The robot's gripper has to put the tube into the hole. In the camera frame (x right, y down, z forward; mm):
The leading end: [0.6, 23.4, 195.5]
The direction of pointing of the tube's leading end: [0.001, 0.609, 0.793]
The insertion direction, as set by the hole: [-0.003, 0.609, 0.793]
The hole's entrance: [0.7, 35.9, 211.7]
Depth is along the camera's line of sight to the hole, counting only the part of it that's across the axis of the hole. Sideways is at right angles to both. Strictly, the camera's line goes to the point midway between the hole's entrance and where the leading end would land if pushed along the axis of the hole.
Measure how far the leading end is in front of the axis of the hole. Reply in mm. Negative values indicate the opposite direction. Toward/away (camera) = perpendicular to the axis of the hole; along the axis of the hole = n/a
0.0

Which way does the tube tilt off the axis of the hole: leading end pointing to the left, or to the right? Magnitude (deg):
0°

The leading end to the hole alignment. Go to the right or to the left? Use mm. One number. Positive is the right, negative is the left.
0.2

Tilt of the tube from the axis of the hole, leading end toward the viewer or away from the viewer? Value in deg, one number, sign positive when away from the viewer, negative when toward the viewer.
0
